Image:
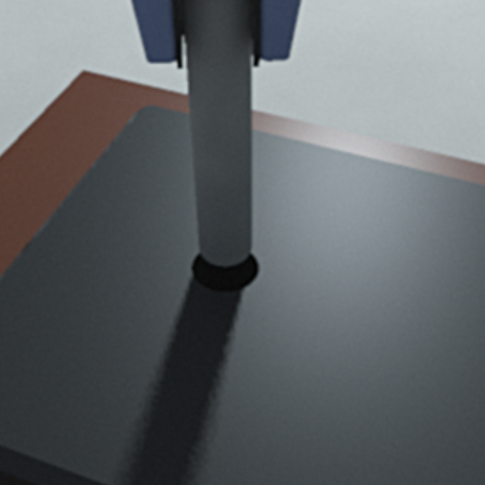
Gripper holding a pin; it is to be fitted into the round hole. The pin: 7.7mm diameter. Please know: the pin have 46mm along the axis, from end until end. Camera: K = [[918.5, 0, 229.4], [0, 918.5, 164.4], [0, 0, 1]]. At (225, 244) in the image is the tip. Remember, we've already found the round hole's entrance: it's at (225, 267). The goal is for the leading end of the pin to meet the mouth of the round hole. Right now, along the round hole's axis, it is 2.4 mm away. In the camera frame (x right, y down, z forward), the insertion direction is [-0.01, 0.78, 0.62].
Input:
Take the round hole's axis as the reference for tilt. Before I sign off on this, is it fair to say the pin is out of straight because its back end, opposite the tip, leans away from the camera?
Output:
No
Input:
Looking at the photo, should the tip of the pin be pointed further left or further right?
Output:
It should be pointed further left.
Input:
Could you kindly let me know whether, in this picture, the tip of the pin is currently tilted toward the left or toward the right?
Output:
The tip is tilted toward the right.
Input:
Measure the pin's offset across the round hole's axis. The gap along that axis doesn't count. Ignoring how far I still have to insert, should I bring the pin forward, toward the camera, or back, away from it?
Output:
I should bring it forward.
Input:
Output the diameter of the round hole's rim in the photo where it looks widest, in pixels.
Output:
68 px
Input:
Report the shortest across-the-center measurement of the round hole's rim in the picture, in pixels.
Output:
48 px
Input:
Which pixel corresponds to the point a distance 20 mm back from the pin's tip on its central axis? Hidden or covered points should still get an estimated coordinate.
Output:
(221, 146)
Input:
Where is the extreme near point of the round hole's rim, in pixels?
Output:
(225, 292)
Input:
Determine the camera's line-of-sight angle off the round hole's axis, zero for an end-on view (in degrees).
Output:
45°
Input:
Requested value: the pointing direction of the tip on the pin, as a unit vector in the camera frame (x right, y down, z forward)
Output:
[0.02, 0.68, 0.73]
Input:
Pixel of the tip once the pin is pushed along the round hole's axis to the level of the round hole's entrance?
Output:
(225, 256)
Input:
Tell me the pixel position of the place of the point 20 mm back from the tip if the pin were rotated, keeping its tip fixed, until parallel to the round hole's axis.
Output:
(226, 131)
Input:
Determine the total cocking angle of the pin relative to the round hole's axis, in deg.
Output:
9°
